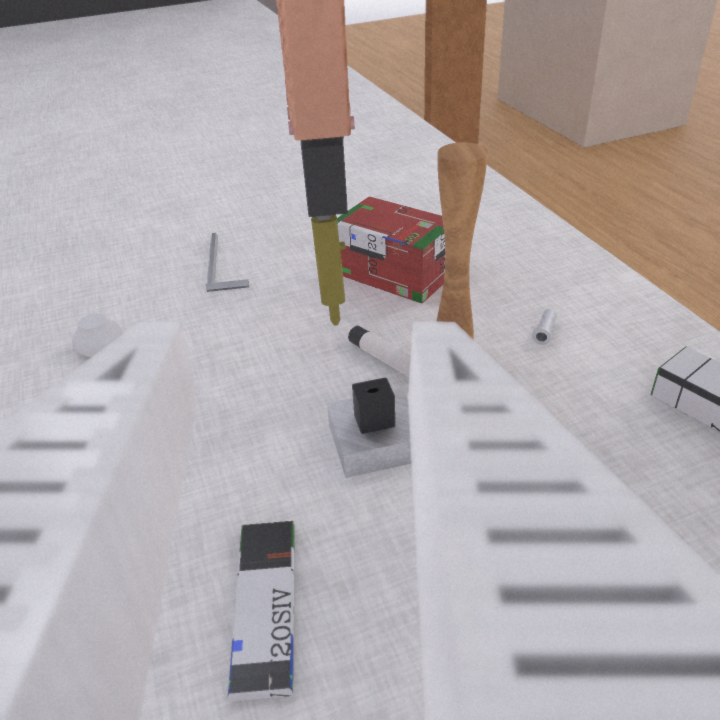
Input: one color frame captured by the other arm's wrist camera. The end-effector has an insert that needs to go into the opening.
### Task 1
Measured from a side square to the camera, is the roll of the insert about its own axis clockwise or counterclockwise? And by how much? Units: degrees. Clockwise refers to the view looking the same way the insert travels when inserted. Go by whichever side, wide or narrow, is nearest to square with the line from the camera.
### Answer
Unclear from this view: somewhere between 6 degrees clockwise and 25 degrees counterclockwise. I'd look again from closer, or from another side.

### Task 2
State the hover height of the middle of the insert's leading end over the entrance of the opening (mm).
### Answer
0.2

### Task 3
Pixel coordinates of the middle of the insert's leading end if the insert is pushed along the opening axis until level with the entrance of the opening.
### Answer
(336, 325)

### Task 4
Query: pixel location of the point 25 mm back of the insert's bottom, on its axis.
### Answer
(330, 274)

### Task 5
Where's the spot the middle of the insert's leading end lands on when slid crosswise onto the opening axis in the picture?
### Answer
(373, 390)

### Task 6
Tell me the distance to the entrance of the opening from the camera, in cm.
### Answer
27.7 cm

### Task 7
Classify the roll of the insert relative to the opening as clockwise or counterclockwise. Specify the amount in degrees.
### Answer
Can't tell exactly from this view: somewhere between 24 degrees clockwise and 7 degrees counterclockwise. I'd look again from closer, or from another side.

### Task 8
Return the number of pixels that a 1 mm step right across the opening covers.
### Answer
2.5

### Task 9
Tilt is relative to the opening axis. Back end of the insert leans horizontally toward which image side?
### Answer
Left

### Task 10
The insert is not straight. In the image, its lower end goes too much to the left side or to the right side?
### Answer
right

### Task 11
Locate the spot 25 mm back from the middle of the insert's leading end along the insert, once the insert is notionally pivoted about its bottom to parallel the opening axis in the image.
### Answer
(332, 277)

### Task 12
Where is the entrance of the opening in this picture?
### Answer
(373, 390)

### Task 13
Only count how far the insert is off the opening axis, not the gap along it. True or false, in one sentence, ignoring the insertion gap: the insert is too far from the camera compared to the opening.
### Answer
True, it is too far from the camera.

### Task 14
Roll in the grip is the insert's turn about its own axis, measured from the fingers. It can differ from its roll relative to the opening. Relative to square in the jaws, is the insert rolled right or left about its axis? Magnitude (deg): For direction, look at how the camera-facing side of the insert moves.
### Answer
Unclear from this view: probably between 6 degrees left and 25 degrees right. A closer look or another angle would help.

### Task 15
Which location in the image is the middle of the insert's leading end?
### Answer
(336, 325)

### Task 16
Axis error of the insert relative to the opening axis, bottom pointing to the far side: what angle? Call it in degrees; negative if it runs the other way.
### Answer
-7

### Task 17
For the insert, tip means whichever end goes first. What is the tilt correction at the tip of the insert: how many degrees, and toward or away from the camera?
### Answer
7° away from the camera
